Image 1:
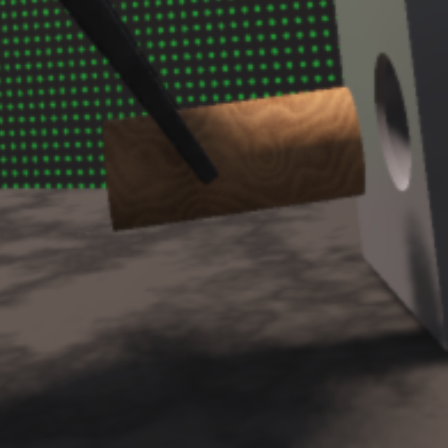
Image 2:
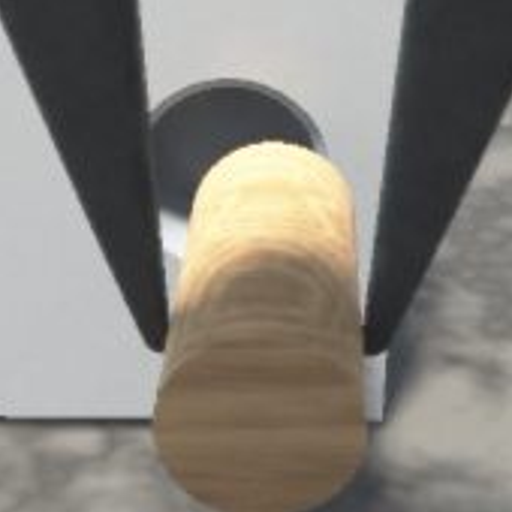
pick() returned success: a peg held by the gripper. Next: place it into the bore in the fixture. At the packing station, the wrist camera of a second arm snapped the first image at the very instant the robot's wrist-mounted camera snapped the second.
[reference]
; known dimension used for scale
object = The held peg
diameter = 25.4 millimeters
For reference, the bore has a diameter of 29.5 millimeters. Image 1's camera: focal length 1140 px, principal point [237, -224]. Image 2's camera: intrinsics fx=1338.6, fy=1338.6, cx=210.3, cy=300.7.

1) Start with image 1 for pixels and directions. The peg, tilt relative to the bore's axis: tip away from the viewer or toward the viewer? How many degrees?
3° toward
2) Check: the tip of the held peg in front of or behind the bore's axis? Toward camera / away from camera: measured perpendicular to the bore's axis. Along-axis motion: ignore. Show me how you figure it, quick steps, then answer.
Image 1: tip at [353, 140], bore at [391, 120]
Image 2: tip at [273, 219], bore at [228, 177]
Let g be the gap along the axis, d the offset away from image 1's camera, and s the offset downward in image 1
s ≈ 3.5 mm
In image 1 it looks 9.8 mm out along the axis: 0.97 g + 0.23 d = 9.8
In image 2 it looks 7.3 mm across the axis (right is positive): -0.98 d + 0.2 s = 7.3
Solving: g = 11.7 mm, d = -6.7 mm
So: in front
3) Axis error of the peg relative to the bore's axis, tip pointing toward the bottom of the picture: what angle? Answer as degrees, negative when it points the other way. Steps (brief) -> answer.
Tip at [353, 140]
50 mm back along its center line: [149, 169]
If it were straight, that would be at [149, 166]
The difference has a component of 3.2 px toward the bottom of the picture
At about 4.4 px/mm, that's 3.2 / 4.4 = 0.7 mm
Its back end leans asin(0.7 / 50) = 1° that way, so its tip points toward the top of the picture
So: -1
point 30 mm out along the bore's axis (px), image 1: [274, 135]
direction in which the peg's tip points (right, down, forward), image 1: [0.99, -0.11, 0.09]
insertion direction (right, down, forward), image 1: [0.99, -0.08, 0.13]
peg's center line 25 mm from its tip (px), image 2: [268, 293]
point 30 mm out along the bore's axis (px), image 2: [225, 254]
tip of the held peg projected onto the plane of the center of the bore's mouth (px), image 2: [272, 190]
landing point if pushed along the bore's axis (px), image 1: [399, 134]
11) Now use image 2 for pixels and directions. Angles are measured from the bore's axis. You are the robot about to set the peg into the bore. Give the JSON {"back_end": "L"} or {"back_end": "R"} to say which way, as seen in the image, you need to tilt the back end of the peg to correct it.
{"back_end": "R"}
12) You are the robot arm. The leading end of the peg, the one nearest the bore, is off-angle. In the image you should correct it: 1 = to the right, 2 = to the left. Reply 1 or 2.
2
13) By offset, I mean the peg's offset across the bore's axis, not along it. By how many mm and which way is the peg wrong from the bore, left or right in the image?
7.2 mm right
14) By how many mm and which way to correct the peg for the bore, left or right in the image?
7.2 mm left
